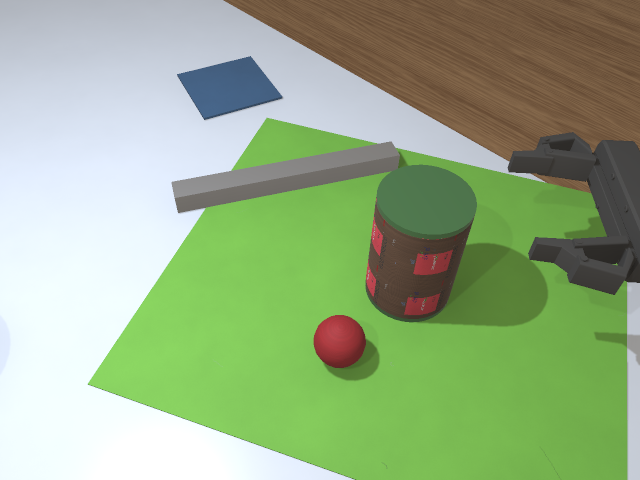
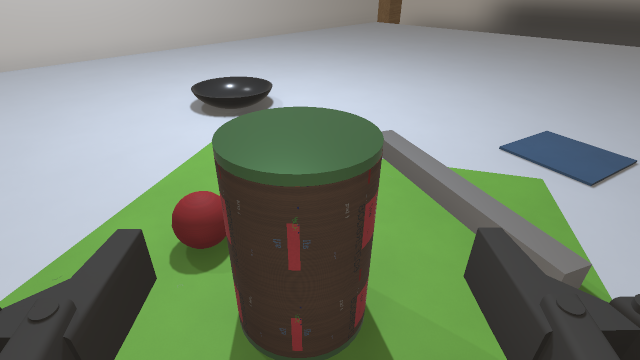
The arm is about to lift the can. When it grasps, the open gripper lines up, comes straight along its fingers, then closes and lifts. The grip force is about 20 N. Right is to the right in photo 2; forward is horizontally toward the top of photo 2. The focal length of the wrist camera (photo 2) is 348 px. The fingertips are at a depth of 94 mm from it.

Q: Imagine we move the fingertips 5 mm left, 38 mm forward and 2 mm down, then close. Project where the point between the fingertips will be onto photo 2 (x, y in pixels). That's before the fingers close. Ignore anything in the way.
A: (301, 188)

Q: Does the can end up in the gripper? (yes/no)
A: no

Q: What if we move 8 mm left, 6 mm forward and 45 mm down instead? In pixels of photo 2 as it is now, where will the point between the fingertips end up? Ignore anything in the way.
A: (288, 341)

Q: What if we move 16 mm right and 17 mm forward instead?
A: (364, 218)

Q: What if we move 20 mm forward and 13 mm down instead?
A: (313, 243)

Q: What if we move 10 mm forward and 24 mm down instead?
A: (312, 288)
